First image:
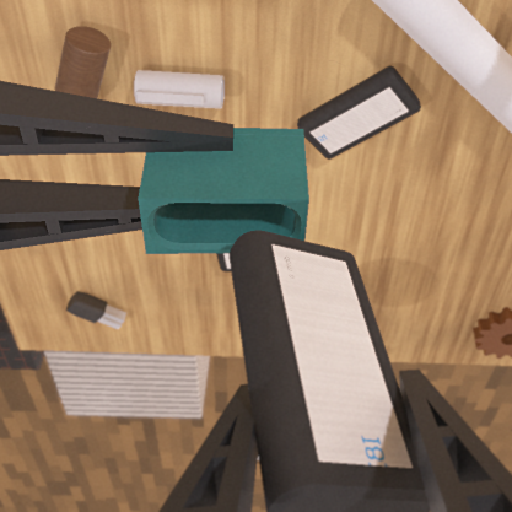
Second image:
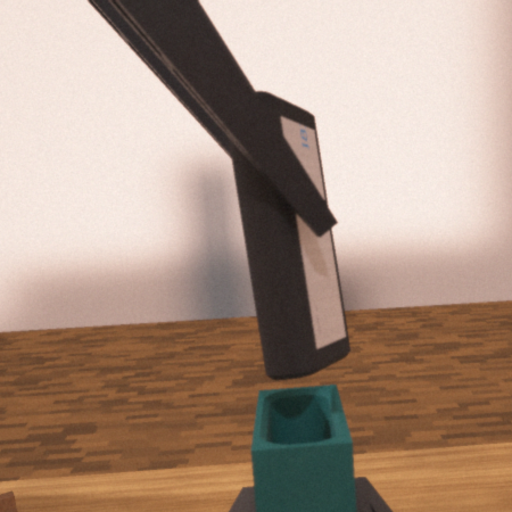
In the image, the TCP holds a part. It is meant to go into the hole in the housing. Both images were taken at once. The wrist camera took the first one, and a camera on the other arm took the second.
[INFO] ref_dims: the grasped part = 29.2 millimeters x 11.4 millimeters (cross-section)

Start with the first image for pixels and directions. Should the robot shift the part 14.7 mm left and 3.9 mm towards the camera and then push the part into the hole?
Not yet. Tilt the part's tail end 7.4° left and 4.7° away from the camera, pivoting on its tip. Twist it 24.3° counterclockwise, as seen from its tail end. Then make that move, and slide it straight in.
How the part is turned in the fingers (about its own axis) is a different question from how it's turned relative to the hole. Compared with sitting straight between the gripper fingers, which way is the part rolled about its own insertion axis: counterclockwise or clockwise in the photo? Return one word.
clockwise
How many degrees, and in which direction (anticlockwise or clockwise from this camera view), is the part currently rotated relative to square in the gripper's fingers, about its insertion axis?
31.6°, clockwise
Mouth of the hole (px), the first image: (225, 227)
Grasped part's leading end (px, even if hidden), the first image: (293, 255)
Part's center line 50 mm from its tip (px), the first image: (346, 468)
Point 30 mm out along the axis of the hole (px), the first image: (221, 345)
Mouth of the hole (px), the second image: (299, 412)
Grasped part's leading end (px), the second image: (311, 367)
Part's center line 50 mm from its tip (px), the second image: (276, 142)
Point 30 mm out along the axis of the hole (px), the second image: (289, 263)
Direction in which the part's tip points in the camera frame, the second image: [0.15, 0.99, 0.05]
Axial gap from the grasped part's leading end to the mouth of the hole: 5.3 mm
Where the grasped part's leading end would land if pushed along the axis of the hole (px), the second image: (313, 390)
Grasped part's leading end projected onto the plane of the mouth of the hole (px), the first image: (292, 237)
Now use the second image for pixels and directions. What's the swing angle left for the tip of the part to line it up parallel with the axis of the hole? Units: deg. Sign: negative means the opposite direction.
5.0
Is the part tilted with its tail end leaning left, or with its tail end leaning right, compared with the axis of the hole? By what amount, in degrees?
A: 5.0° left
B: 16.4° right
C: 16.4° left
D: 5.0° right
A
